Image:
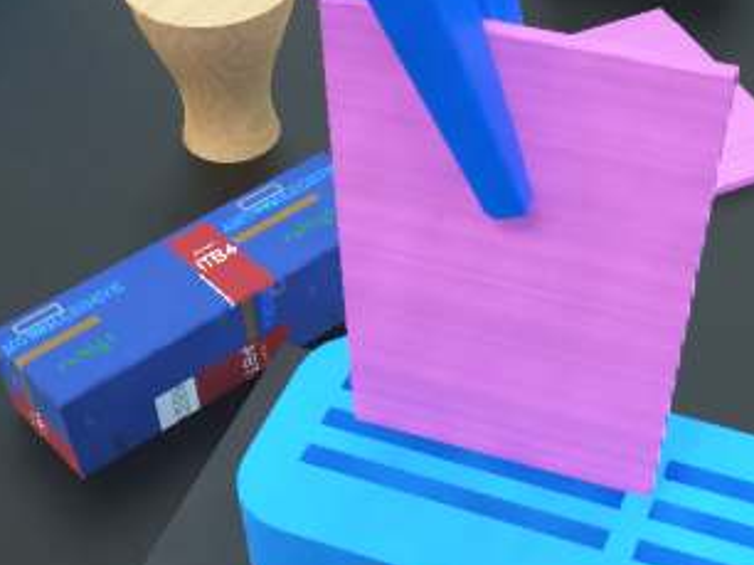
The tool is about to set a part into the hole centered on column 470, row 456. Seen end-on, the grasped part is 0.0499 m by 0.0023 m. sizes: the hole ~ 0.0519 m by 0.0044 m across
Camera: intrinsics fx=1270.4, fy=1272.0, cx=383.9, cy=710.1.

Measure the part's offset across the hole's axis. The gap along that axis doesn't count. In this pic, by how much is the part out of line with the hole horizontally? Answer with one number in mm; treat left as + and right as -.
-4.8 mm

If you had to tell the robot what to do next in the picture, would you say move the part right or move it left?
I'd say move it left.

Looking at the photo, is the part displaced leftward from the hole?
No

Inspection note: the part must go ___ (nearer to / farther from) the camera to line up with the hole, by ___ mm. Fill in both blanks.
Farther from, 1.7 mm

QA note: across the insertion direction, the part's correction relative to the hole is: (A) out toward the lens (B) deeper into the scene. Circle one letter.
B

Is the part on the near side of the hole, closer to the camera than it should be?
Yes
